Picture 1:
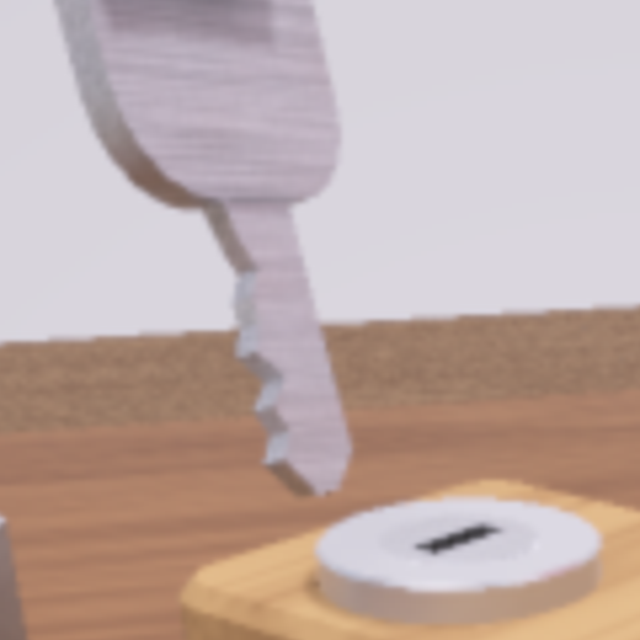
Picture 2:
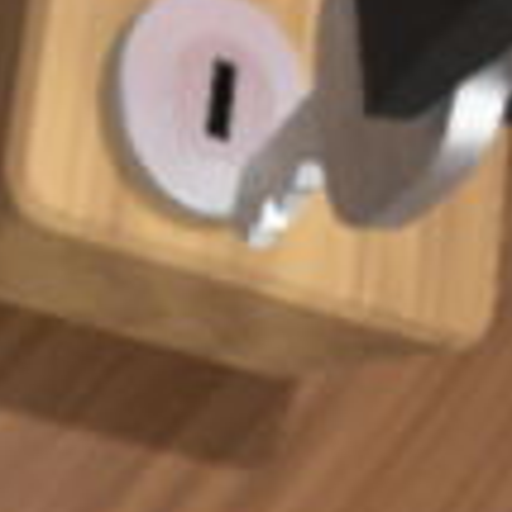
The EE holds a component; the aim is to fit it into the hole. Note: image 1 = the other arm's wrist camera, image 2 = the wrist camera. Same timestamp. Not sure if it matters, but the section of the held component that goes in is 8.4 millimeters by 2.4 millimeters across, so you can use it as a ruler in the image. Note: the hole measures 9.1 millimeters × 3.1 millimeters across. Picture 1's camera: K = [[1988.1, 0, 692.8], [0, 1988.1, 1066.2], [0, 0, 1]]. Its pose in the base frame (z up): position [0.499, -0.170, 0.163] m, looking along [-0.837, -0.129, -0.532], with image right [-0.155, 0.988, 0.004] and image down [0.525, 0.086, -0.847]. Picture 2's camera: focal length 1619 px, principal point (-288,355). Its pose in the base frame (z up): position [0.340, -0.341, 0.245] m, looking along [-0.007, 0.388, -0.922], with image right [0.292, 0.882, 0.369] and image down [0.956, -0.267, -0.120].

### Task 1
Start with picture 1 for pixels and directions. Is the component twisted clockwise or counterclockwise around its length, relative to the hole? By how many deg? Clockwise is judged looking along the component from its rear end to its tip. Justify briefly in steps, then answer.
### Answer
Across its tip, its midline runs from (306,497) to (327,491)
Matched to the hole, that would run from (308,497) to (326,491)
So it's rolled about 7° counterclockwise
So: counterclockwise, 7°
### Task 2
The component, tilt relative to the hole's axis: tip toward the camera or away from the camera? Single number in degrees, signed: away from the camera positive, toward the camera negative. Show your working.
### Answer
If it were straight, the component would be seen about 74° from end-on
It's seen about 94° from end-on
Its rear end leans 94 - 74 = 20° away from the camera, so its tip points toward the camera
So: -20
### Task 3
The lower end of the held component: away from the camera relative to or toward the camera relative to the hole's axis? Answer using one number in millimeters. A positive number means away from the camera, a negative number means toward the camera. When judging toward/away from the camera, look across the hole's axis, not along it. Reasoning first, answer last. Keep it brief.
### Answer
Picture 1: tip at (317,494), hole at (458,538)
Picture 2: tip at (245,220), hole at (221,99)
Let g be the gap along the axis, d the offset away from picture 1's camera, and s the offset to the right in picture 1
s ≈ -11.8 mm
In picture 1 it looks 3.9 mm out along the axis: 0.96 g + 0.3 d + 0.01 s = 3.9
In picture 2 it looks 12.3 mm across the axis (down is positive): -0.98 d - 0.21 s = 12.3
Solving: g = 7.3 mm, d = -10.0 mm
So: -10.0
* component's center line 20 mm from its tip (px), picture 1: (252,242)
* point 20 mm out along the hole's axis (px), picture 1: (445,305)
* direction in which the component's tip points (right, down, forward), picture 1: [0.21, 0.95, 0.24]
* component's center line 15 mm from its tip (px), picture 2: (302,160)
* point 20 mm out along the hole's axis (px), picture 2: (358,45)
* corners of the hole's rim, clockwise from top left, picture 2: (214,56), (237,64), (228,143), (204,135)
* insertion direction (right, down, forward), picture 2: [-0.37, 0.12, 0.92]
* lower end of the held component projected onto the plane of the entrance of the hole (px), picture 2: (198,233)
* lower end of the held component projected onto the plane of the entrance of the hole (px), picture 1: (325,580)
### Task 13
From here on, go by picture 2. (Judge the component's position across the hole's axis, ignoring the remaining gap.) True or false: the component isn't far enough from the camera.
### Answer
True
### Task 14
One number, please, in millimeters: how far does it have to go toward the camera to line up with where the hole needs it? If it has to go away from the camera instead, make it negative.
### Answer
-8.8 mm
